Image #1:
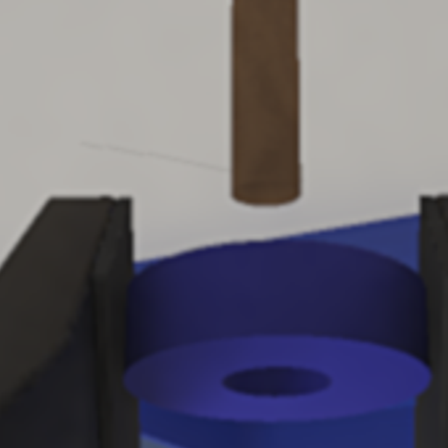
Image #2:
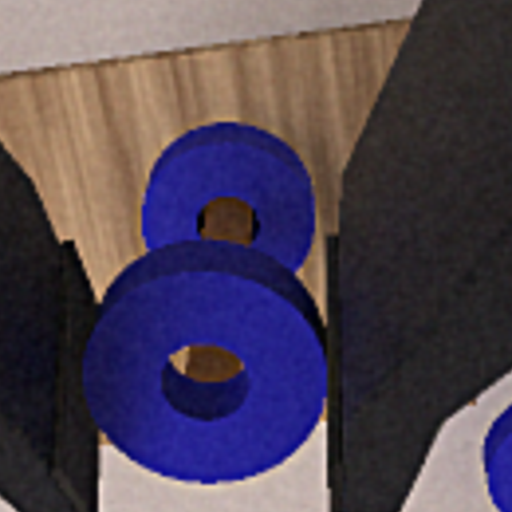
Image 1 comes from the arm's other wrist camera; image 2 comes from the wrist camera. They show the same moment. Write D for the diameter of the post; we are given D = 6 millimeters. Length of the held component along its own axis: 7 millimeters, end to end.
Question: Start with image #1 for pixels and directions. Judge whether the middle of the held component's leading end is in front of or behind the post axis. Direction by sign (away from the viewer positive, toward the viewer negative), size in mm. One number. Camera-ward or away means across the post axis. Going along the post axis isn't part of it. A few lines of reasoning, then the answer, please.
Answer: Image #1: leading end at (276,291), post at (265,194)
Image #2: leading end at (209,345), post at (213,374)
Let g be the gap along the axis, d the offset away from image #1's camera, and s the offset to the right in image #1
s ≈ 0.8 mm
In image #1 it looks 7.3 mm out along the axis: 0.93 g + 0.36 d = 7.3
In image #2 it looks -2.7 mm out along the axis: 0.53 g + 0.84 d - 0.11 s = -2.7
Solving: g = 12.0 mm, d = -10.7 mm
Answer: -10.7

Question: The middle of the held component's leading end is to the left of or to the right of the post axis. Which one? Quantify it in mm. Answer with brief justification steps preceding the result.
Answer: Leading end at (276,291), post at (265,194)
Gap along the axis ≈ 12.0 mm
Pushed straight on, it lands at (275,144)
Its miss has a component of 9.7 px to the right
Scale that way ≈ 12.32 px/mm
Offset = 9.7 / 12.32 = 0.8 mm
Answer: 0.8 mm right

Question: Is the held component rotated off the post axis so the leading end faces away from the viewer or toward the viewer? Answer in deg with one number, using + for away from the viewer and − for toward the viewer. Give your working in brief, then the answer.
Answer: Leading end at (276,291)
10 mm back along its center line: (277,422)
If it were straight, that would be at (277,423)
The difference has a component of 0.9 px toward the viewer
At about 3.05 px/mm, that's 0.9 / 3.05 = 0.3 mm
Its tail end leans asin(0.3 / 10) = 2° that way, so its leading end points away from the viewer
Answer: 2
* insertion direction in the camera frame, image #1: [0.00, -0.93, 0.37]
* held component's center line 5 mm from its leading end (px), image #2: (206,371)
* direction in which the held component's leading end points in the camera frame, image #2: [0.02, -0.56, 0.83]
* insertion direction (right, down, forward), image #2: [0.02, -0.58, 0.81]
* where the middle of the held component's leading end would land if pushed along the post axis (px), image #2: (215,286)

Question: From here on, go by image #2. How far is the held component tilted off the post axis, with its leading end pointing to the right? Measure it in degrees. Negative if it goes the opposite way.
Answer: 0
